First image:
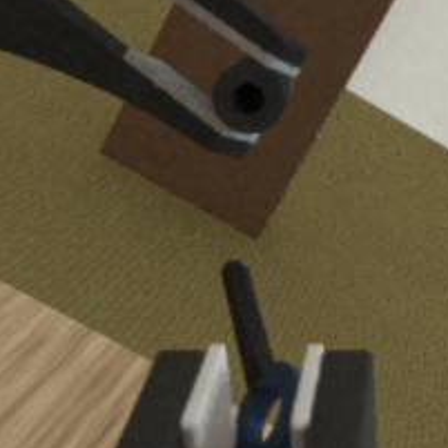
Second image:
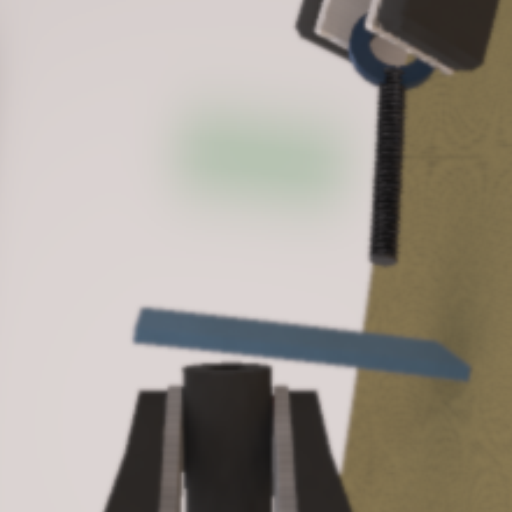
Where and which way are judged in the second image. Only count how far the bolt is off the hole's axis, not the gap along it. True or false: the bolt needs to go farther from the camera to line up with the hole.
False
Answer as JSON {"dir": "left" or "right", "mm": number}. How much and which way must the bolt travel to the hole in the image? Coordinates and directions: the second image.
{"dir": "left", "mm": 24}
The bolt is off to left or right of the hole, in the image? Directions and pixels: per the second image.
Right
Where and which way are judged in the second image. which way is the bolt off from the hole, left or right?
right
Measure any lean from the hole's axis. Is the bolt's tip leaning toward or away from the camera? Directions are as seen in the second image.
It's leaning toward the camera.
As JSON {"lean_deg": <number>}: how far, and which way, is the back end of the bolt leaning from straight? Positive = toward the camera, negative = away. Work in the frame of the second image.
{"lean_deg": -19.8}
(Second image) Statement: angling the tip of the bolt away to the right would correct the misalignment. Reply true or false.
true
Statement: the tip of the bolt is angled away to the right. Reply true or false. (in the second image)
false
